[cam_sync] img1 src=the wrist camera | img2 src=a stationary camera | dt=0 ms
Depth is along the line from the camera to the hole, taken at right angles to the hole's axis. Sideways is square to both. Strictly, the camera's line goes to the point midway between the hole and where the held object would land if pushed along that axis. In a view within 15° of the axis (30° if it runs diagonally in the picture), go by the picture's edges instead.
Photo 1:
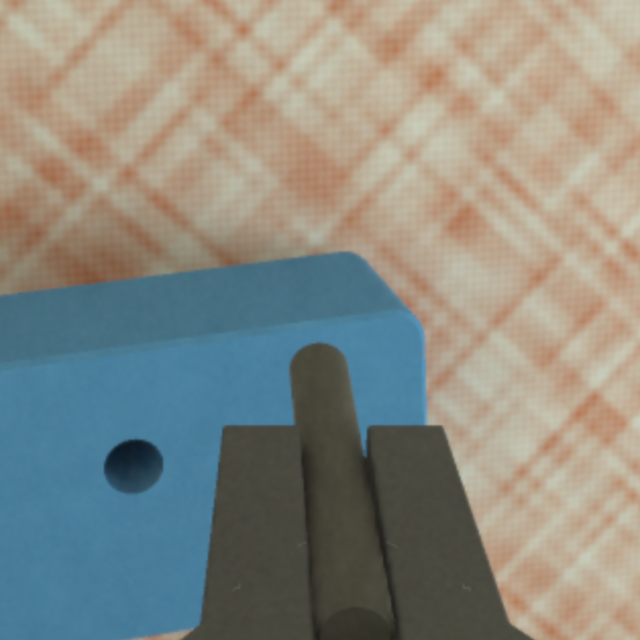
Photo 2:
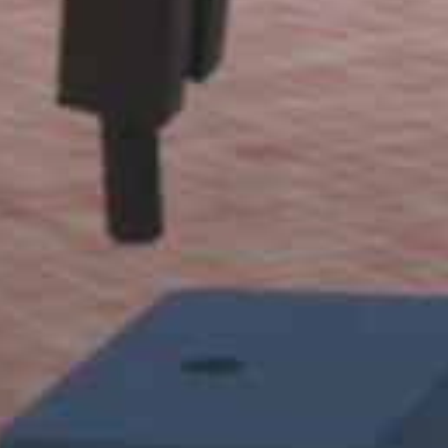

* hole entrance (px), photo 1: [133, 466]
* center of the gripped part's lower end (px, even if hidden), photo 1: [318, 367]
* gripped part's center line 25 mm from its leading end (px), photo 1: [333, 476]
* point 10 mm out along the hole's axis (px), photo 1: [143, 503]
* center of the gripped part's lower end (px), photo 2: [135, 235]
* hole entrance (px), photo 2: [212, 365]
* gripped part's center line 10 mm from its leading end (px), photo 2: [131, 166]
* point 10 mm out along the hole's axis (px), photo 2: [207, 288]
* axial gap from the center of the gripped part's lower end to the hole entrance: 11.2 mm
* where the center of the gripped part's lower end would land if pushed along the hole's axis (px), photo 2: [141, 317]
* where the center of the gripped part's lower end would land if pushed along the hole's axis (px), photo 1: [297, 334]
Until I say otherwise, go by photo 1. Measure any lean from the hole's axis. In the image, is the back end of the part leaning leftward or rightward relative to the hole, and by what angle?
Leftward, 12°
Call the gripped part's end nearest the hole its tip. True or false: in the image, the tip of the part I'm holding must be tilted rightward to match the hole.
False
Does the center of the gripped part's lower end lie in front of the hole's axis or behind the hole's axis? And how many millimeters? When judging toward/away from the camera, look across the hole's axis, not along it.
in front, 8.2 mm
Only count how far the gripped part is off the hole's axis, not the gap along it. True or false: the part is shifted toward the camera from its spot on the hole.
True
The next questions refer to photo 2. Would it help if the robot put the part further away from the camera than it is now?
No
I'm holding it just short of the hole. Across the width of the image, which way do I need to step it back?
To the right.
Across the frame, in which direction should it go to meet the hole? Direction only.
right
